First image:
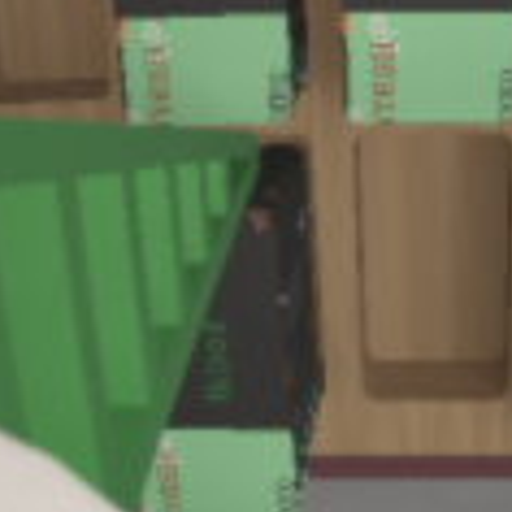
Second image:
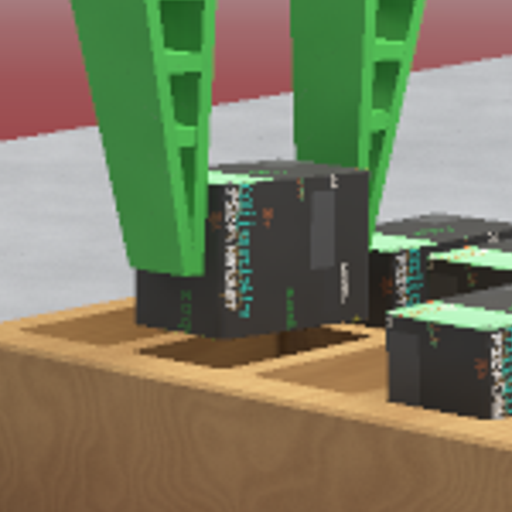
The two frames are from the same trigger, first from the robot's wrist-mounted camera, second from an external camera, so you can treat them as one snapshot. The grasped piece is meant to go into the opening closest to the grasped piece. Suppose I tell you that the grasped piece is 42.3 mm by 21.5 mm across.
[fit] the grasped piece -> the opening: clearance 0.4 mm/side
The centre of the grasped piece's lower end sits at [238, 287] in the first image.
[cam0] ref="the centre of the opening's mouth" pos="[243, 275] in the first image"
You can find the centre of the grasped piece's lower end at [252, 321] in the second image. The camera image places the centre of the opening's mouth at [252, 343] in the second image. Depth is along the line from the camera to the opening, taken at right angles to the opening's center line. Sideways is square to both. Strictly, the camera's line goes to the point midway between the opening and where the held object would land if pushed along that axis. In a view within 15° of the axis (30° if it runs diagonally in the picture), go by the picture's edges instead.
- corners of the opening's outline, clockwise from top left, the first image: [154, 136], [311, 133], [327, 400], [186, 399]
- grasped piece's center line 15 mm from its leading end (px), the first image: [218, 333]
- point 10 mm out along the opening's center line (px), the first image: [231, 306]
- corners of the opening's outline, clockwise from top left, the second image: [126, 351], [280, 319], [376, 336], [223, 370]
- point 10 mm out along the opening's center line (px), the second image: [251, 288]
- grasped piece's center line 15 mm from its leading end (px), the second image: [253, 238]
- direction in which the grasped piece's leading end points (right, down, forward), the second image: [-0.02, 1.00, -0.05]
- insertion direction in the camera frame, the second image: [0.01, 1.00, -0.02]
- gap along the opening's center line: 4 mm
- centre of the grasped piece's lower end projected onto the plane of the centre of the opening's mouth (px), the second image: [252, 343]
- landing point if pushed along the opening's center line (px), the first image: [243, 275]
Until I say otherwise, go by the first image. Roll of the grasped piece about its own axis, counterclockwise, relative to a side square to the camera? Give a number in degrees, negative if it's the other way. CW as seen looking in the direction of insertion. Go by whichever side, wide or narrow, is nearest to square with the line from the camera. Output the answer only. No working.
26
